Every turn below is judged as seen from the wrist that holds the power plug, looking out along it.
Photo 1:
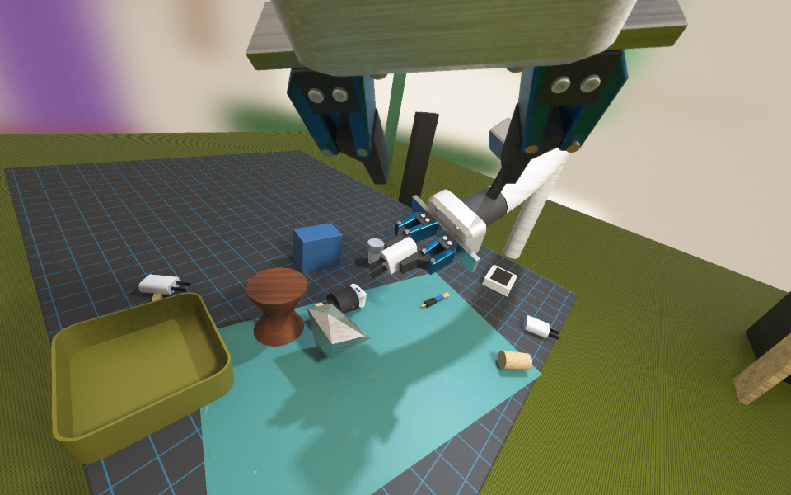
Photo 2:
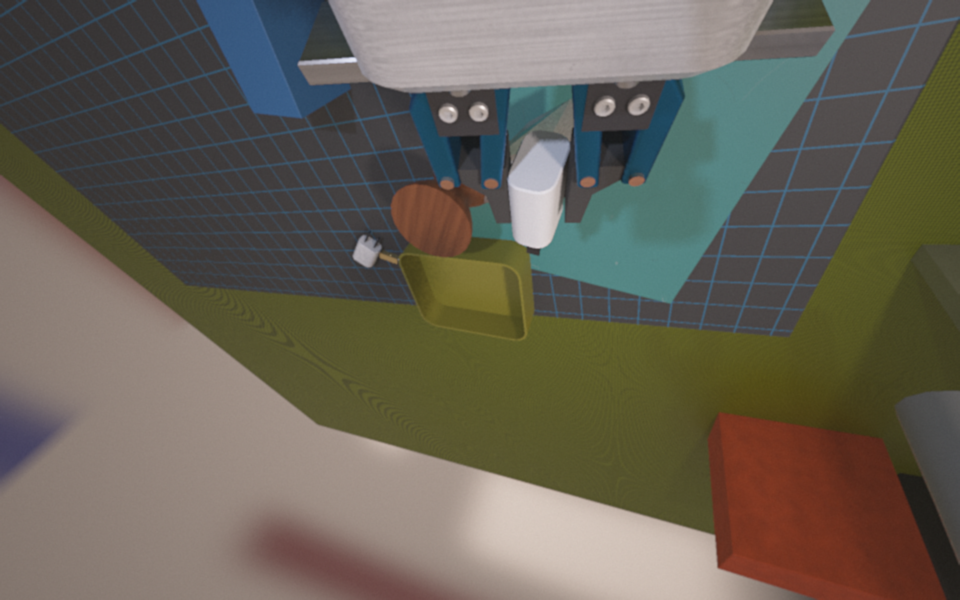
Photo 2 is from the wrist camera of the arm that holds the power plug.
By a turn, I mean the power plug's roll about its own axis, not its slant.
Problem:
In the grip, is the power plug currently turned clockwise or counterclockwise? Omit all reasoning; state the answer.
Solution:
Clockwise
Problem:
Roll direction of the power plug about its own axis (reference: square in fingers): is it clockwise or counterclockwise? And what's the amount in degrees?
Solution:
Clockwise, 17°
